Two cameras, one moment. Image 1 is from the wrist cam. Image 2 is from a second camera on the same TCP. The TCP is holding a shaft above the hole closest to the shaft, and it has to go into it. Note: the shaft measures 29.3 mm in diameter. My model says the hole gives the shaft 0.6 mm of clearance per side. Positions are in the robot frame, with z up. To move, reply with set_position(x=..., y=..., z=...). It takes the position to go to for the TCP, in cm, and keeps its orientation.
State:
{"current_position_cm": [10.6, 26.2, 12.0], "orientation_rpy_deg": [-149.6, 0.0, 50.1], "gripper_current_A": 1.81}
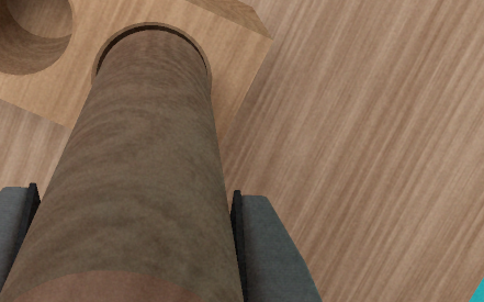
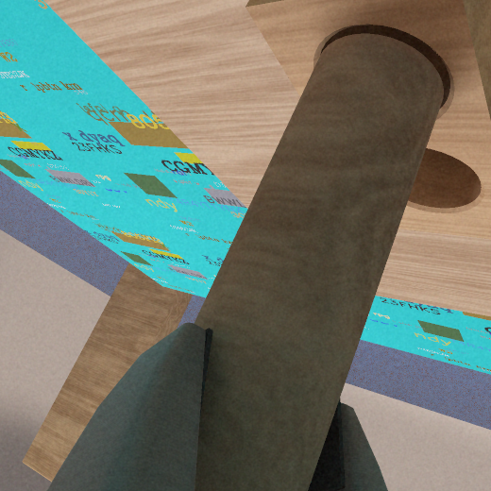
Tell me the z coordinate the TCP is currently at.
12.0 cm
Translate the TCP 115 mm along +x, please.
set_position(x=22.1, y=26.2, z=12.0)
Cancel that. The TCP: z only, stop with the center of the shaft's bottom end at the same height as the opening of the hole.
set_position(x=10.6, y=26.2, z=11.9)
